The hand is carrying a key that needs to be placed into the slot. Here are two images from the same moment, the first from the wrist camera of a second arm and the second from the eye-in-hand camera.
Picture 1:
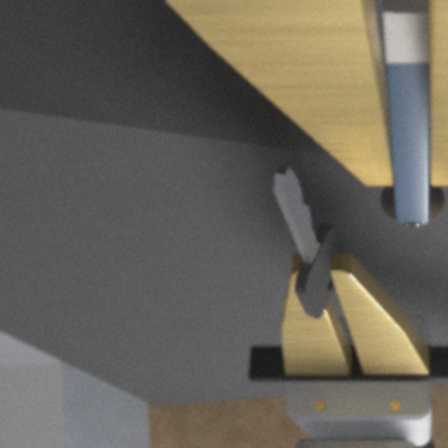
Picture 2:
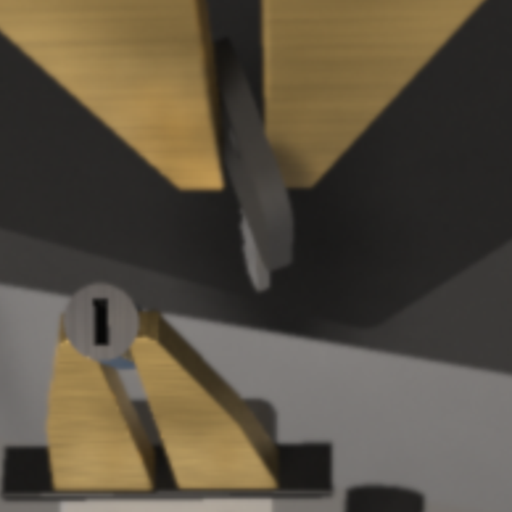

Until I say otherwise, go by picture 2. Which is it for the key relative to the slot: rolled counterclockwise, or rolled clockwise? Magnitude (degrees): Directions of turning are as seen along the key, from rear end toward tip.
20° counterclockwise
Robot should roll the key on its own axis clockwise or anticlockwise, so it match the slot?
clockwise
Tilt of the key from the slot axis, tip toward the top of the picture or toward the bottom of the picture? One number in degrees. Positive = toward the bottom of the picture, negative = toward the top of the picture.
+8
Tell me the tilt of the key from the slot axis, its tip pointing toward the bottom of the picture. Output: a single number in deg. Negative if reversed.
+8
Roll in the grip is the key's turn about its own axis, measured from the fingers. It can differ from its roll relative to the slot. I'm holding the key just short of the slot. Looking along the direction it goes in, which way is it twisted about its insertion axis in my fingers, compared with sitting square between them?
Counterclockwise
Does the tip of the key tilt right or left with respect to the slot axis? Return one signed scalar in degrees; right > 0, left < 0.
+1
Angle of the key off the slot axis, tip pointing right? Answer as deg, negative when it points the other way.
+1
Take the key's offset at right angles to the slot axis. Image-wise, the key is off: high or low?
High
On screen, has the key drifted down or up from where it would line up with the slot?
Up
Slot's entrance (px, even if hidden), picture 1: (412, 198)
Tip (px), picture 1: (282, 169)
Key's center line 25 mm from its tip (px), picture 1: (306, 233)
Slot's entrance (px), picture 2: (101, 322)
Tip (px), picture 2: (256, 273)
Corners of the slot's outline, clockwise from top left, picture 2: (92, 298), (108, 298), (109, 345), (94, 345)
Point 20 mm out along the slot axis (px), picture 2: (76, 307)
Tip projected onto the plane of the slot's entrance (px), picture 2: (256, 274)
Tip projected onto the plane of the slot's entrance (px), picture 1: (281, 168)
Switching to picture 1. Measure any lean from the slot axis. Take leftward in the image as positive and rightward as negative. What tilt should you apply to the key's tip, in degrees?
-2°
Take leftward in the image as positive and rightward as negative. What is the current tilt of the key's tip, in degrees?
2°
